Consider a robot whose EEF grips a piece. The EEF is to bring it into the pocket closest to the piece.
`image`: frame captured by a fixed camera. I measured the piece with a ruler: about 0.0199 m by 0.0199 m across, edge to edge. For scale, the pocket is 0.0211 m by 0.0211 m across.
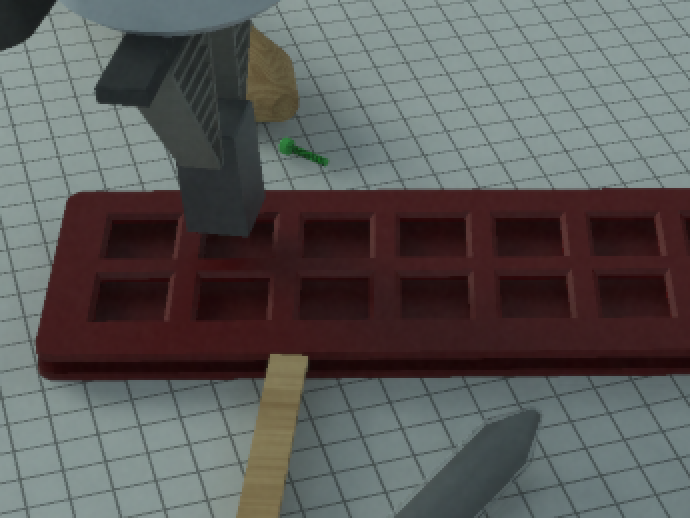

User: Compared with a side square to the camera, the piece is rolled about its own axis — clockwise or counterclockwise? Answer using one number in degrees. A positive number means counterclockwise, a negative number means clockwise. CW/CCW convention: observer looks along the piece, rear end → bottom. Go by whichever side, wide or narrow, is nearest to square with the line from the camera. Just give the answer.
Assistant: -22
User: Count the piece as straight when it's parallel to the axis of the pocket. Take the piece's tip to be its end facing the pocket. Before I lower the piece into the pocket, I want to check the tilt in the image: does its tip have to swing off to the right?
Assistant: No
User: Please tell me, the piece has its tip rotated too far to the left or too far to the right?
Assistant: Too far to the right.
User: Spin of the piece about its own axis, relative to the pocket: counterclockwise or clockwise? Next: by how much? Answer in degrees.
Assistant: clockwise, 13°
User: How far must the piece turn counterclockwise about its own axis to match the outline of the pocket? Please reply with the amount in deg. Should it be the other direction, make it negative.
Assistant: 13
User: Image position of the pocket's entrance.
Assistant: [239, 235]
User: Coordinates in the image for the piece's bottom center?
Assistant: [227, 215]
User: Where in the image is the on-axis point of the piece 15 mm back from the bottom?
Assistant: [221, 178]
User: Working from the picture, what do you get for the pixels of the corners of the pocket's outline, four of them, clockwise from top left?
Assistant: [208, 215], [274, 215], [271, 255], [203, 255]
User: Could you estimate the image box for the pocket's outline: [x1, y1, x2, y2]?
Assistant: [203, 215, 274, 255]
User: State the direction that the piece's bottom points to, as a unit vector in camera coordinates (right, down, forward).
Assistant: [0.04, 0.80, 0.59]
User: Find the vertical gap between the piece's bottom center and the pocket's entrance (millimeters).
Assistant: 8 mm
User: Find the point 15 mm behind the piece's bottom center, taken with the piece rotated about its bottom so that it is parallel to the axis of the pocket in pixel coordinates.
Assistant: [224, 176]
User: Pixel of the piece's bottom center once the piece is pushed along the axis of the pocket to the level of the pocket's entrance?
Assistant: [228, 235]
